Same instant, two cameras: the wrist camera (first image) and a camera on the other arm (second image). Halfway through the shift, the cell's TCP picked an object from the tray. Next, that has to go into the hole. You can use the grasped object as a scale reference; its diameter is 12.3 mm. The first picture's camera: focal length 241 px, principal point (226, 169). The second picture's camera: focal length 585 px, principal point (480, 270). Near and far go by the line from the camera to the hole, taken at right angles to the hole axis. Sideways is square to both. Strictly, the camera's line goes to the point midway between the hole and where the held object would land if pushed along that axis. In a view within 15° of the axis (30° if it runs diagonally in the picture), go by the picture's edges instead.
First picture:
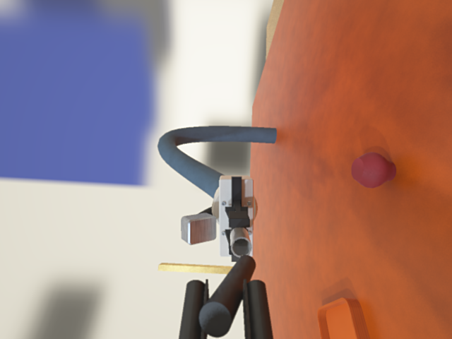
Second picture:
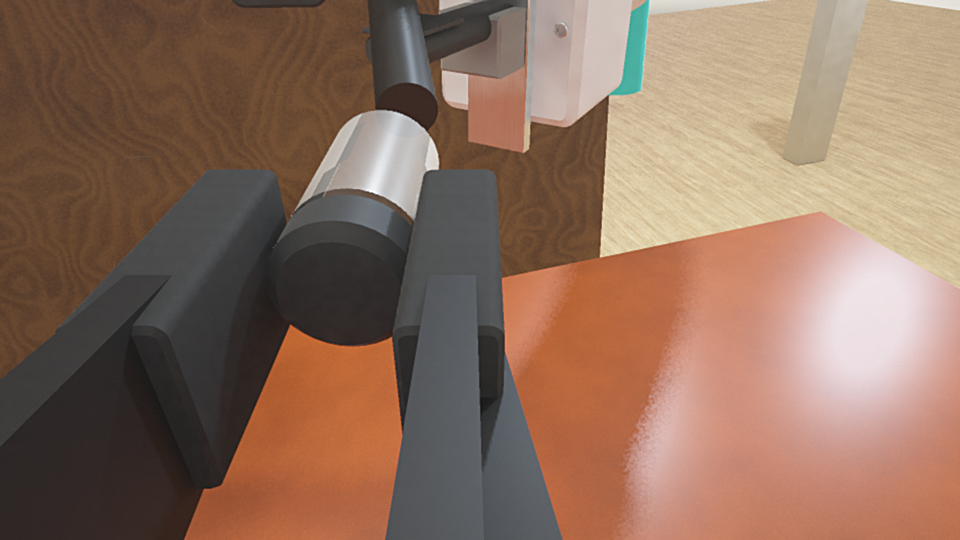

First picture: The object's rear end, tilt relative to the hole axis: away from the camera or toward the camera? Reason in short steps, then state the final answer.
Leading end at (246, 264)
50 mm back along its center line: (229, 295)
If it were straight, that would be at (256, 315)
The difference has a component of 21.2 px toward the camera
At about 2.14 px/mm, that's 21.2 / 2.14 = 9.9 mm
Its rear end leans asin(9.9 / 50) = 11° that way, so its leading end points away from the camera
=> Toward
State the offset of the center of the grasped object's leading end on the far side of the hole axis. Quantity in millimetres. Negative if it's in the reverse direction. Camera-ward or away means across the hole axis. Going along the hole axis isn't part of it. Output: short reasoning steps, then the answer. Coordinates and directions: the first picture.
The first picture: leading end at (246, 264), hole at (241, 247)
The second picture: leading end at (407, 111), hole at (385, 162)
Let g be the gap along the axis, d the offset away from the first picture's camera, and s the offset to the right in the first picture
s ≈ 1.5 mm
In the first picture it looks 11.1 mm out along the axis: 0.37 g + 0.93 d - 0.01 s = 11.1
In the second picture it looks 0.7 mm across the axis (right is positive): 0.98 d + 0.21 s = 0.7
Solving: g = 29.1 mm, d = 0.4 mm
=> 0.4
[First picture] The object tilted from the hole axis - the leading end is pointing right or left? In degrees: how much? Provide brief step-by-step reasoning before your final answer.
Leading end at (246, 264)
50 mm back along its center line: (229, 295)
If it were straight, that would be at (256, 315)
The difference has a component of 23.3 px left
At about 2.22 px/mm, that's 23.3 / 2.22 = 10.5 mm
Its rear end leans asin(10.5 / 50) = 12° that way, so its leading end points right
=> Right, 12 degrees
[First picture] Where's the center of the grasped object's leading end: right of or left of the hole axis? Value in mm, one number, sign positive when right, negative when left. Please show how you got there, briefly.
Leading end at (246, 264), hole at (241, 247)
Gap along the axis ≈ 29.1 mm
Pushed straight in, it lands at (243, 247)
Its miss has a component of 1.9 px right
Scale that way ≈ 1.29 px/mm
Offset = 1.9 / 1.29 = 1.5 mm
=> 1.5
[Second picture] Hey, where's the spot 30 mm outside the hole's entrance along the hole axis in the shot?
(406, 101)
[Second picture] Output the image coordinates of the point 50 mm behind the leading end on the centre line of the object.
(392, 3)
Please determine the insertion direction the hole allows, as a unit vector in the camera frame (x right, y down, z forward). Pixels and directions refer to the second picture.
[0.00, 0.55, -0.83]
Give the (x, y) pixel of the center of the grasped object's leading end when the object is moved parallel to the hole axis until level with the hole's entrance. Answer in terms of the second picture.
(387, 171)
